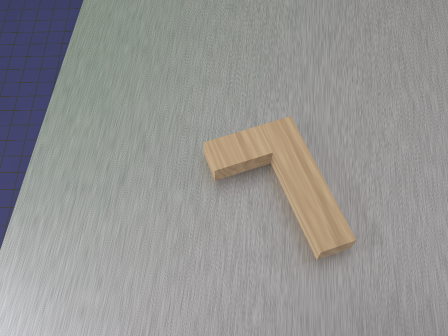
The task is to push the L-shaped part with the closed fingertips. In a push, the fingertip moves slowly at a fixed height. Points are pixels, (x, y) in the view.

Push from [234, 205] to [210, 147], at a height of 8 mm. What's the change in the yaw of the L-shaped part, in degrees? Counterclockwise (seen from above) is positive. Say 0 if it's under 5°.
-25
